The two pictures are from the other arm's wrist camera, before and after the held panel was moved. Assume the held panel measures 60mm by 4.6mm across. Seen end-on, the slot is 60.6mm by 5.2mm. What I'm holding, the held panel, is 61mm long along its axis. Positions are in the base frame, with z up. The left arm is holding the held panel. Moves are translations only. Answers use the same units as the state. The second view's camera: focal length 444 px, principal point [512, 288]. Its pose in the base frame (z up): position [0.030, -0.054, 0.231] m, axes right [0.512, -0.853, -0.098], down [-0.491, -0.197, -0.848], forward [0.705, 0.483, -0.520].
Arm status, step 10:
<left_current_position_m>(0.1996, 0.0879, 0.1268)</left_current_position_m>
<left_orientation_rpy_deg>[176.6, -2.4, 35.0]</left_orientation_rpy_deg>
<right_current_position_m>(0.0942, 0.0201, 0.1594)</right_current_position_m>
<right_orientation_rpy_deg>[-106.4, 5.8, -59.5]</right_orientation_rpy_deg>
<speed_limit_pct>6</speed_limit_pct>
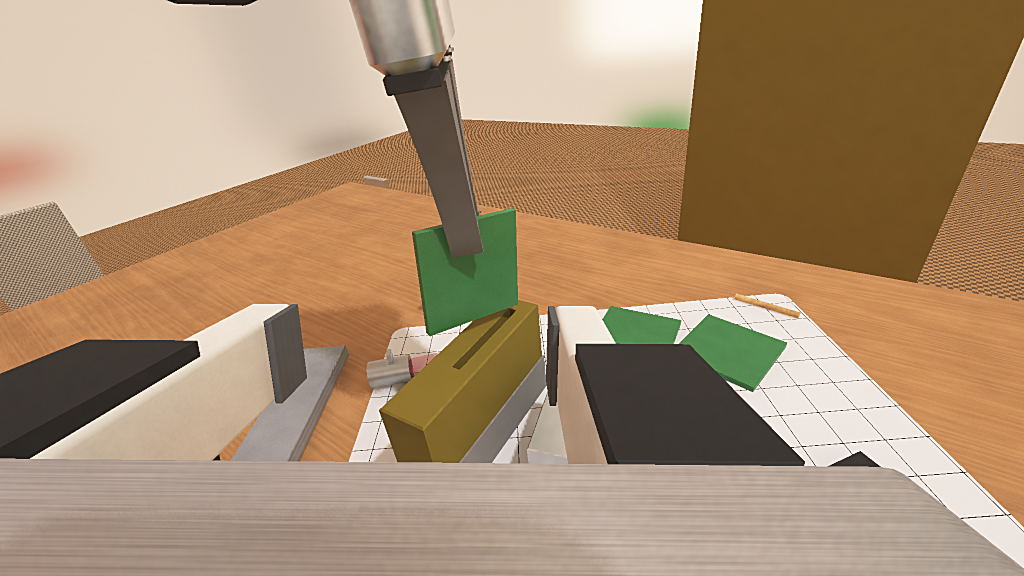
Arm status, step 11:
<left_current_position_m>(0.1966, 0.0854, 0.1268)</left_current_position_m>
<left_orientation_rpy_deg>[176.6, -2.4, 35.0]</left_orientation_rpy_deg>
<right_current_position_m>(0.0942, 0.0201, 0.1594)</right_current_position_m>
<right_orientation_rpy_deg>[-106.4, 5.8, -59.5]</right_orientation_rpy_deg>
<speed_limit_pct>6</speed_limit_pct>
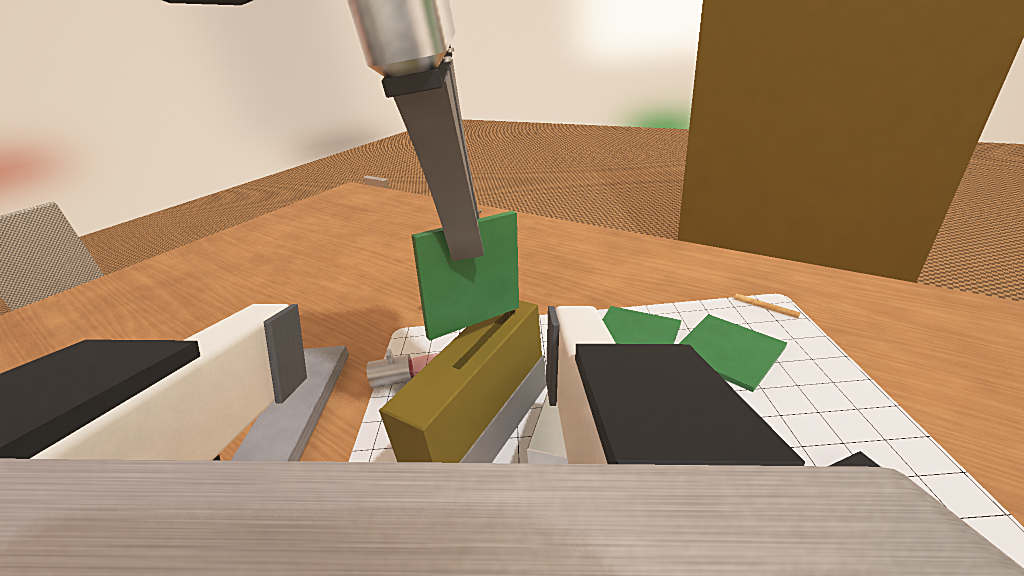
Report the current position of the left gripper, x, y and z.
(0.1966, 0.0854, 0.1268)

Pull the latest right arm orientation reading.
[-106.4, 5.8, -59.5]

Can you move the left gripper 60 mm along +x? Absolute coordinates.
(0.2566, 0.0854, 0.1268)

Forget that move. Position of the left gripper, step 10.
(0.1996, 0.0879, 0.1268)
